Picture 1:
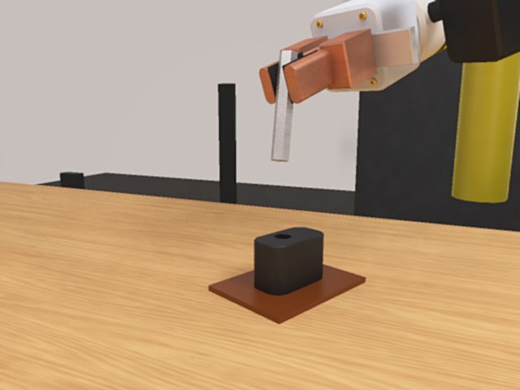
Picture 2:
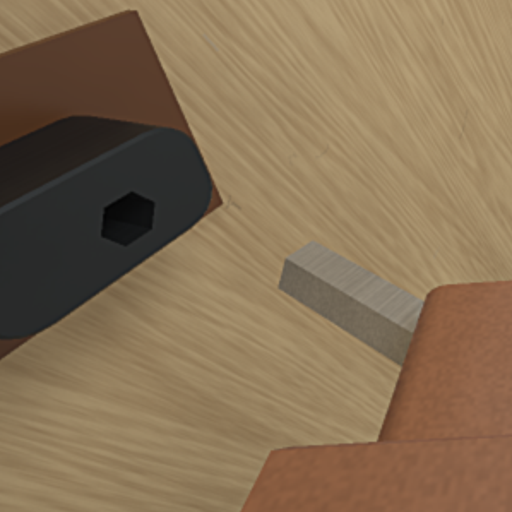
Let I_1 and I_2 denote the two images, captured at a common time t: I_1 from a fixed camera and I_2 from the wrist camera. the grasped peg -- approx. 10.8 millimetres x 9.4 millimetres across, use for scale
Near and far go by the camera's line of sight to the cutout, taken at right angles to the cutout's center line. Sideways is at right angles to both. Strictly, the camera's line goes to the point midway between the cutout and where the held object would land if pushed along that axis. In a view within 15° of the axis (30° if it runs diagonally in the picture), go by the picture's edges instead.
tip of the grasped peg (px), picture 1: (279, 160)
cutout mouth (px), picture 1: (282, 236)
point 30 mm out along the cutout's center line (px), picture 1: (283, 187)
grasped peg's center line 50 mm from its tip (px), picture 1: (286, 75)
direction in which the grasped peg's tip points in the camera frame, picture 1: [-0.08, 1.00, 0.00]
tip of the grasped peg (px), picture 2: (304, 268)
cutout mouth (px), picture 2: (128, 218)
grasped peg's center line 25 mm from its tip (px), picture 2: (402, 326)
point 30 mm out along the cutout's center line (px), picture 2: (235, 243)
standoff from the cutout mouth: 45.1 mm
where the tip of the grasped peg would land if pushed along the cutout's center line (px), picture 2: (136, 228)
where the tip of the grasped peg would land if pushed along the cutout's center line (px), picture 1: (278, 235)
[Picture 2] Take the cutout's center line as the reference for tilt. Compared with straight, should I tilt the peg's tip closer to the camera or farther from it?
Closer to the camera.
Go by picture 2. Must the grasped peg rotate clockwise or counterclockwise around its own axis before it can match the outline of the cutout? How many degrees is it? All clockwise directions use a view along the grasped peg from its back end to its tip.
counterclockwise, 2 degrees
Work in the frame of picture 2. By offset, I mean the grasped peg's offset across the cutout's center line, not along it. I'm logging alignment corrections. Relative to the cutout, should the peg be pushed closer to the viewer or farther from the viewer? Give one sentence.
It should be pushed closer to the viewer.
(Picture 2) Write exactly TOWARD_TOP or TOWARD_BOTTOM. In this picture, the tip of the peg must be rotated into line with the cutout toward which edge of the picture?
TOWARD_BOTTOM
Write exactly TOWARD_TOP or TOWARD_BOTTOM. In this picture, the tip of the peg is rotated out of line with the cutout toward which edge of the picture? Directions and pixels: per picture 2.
TOWARD_TOP
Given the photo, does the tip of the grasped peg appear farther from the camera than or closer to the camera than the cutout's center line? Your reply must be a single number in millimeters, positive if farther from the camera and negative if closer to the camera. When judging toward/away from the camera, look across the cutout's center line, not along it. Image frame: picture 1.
1.6
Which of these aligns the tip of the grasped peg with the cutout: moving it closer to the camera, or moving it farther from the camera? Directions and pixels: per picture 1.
closer
